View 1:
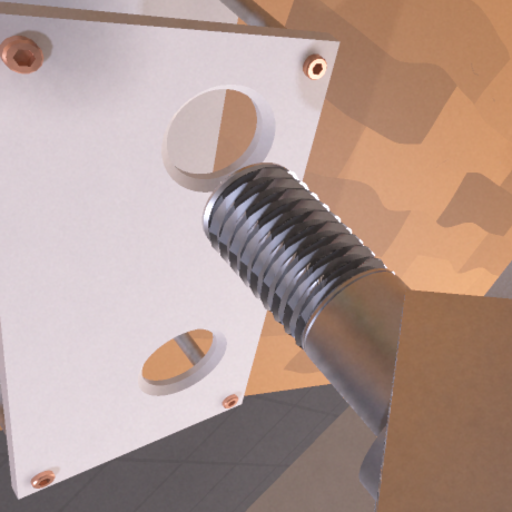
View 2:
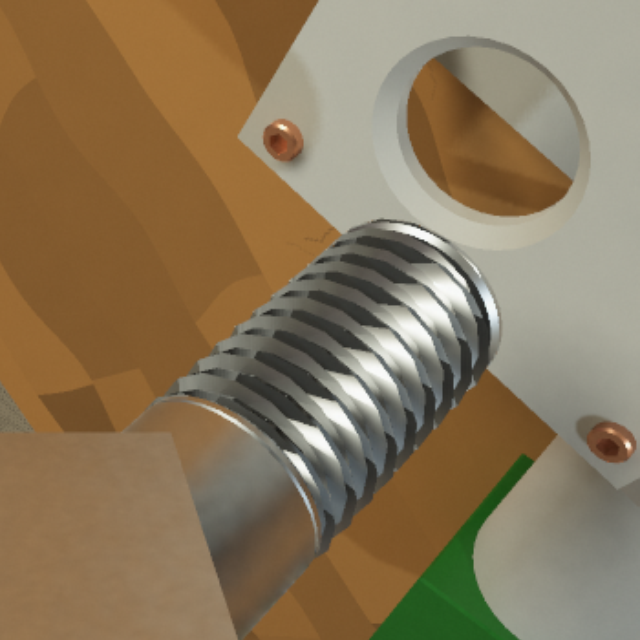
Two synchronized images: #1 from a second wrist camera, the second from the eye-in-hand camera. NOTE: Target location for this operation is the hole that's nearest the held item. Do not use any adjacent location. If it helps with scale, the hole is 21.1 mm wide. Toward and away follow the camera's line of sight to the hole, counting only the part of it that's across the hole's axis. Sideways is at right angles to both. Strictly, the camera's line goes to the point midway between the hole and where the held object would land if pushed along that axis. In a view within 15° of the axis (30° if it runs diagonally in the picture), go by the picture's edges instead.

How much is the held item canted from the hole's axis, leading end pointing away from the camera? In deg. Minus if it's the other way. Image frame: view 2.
0.0
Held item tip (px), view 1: [250, 205]
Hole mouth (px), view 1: [222, 141]
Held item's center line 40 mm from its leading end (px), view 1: [388, 353]
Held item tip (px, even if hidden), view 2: [412, 302]
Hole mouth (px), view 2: [474, 148]
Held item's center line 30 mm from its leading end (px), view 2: [230, 483]
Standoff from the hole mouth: 21.9 mm
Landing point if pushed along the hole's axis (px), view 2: [519, 195]
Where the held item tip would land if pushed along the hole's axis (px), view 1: [189, 141]
